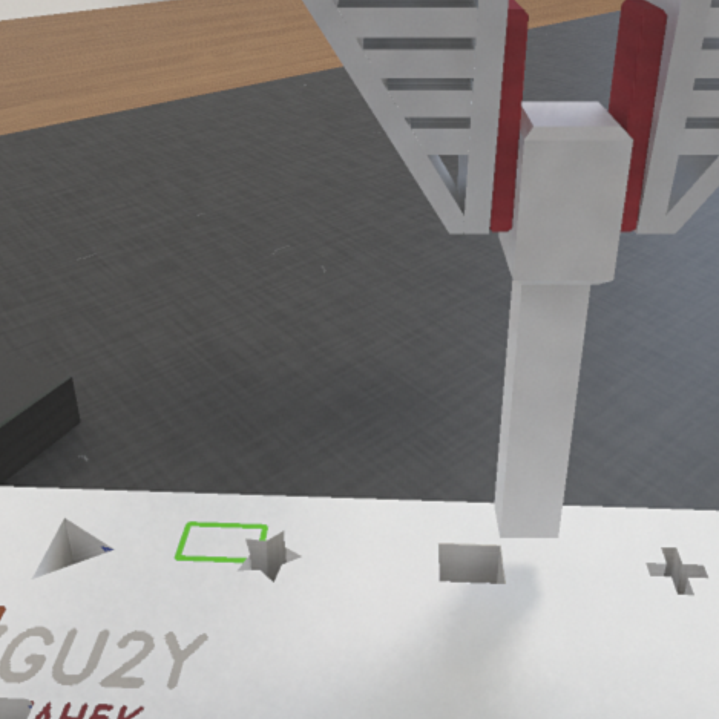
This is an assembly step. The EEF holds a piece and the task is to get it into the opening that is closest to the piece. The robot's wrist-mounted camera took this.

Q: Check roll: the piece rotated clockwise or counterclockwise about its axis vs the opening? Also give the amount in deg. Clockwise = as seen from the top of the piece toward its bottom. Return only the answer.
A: 3 deg counterclockwise
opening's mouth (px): (470, 562)
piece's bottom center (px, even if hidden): (525, 525)
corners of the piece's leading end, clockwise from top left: (498, 512), (547, 512), (553, 537), (502, 537)
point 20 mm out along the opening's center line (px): (478, 441)
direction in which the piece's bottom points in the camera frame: [0.00, 0.91, 0.41]
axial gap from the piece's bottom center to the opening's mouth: 6.6 mm
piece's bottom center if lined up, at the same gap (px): (473, 524)
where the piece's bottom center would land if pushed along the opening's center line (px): (521, 563)
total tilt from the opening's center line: 0 deg
